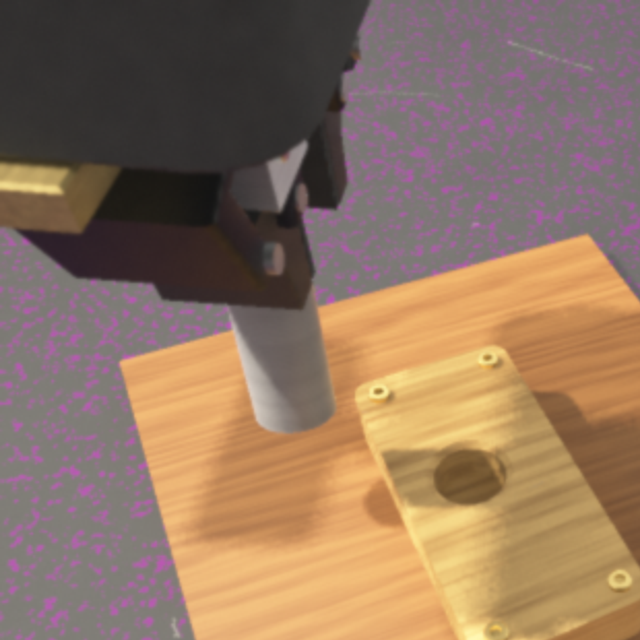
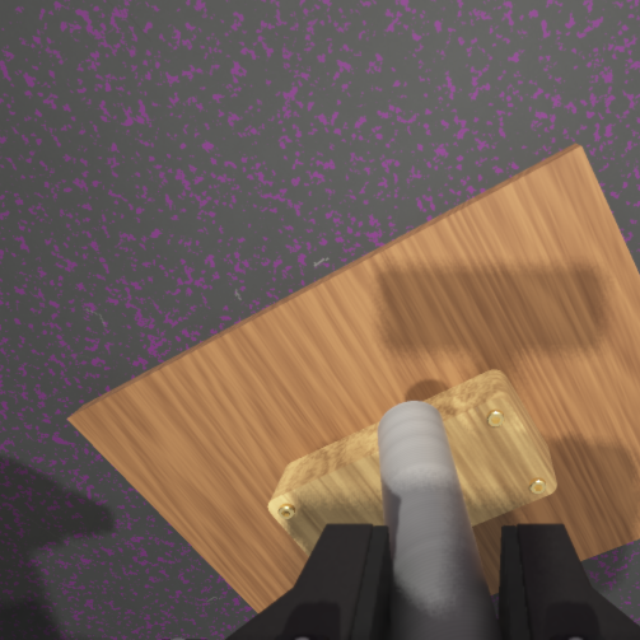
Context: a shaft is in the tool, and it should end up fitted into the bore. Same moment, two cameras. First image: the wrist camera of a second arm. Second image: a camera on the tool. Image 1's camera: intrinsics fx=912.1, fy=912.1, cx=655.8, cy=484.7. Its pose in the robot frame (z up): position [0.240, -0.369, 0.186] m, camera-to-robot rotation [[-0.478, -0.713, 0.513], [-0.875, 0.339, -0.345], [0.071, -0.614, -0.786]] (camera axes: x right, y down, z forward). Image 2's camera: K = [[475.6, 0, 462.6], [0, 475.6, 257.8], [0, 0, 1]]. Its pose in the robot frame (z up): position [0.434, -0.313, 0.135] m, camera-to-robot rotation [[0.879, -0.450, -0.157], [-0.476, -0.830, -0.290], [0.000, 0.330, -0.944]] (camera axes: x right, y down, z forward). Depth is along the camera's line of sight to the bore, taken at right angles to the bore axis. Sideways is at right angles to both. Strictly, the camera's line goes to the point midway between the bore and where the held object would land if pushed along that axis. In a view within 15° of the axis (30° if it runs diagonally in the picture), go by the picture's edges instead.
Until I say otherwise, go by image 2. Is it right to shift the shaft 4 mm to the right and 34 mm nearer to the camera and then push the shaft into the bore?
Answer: No. That move goes the wrong way. Tilt the shaft's tail end 12 degrees to the left, pivoting on its tip. Shift the shaft 4 mm to the right and 34 mm further from the camera. Then slide it straight in.
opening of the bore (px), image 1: (469, 472)
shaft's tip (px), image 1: (296, 410)
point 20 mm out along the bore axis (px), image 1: (461, 412)
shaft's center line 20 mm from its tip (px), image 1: (277, 326)
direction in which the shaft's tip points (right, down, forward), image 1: [-0.07, 0.77, 0.64]
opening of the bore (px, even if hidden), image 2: (420, 483)
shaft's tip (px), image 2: (410, 429)
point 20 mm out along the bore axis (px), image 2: (413, 542)
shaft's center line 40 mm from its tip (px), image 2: (437, 587)
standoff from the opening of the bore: 18 mm
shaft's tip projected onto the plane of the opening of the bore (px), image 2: (417, 385)
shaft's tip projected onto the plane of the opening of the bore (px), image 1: (315, 464)
